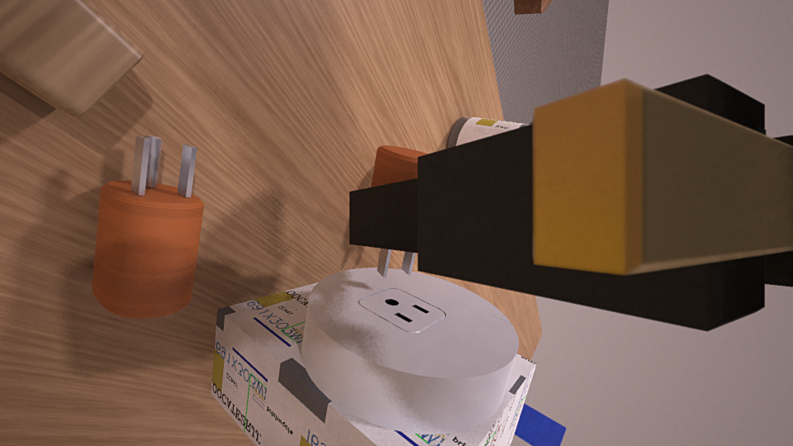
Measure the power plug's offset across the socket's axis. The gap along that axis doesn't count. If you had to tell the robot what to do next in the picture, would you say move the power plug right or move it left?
I'd say move it right.
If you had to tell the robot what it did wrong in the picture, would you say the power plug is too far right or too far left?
I'd say it's too far left.
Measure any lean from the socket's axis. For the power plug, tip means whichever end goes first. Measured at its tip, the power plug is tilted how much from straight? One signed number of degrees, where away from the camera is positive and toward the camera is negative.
+5°
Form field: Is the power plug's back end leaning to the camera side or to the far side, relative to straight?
The back end leans 5° to the camera side.
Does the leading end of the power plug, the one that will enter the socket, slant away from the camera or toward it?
away
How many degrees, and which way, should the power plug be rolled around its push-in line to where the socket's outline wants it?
22° counterclockwise.
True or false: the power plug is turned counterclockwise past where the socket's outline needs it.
False
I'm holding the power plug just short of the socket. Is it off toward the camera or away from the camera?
It's off away from the camera.
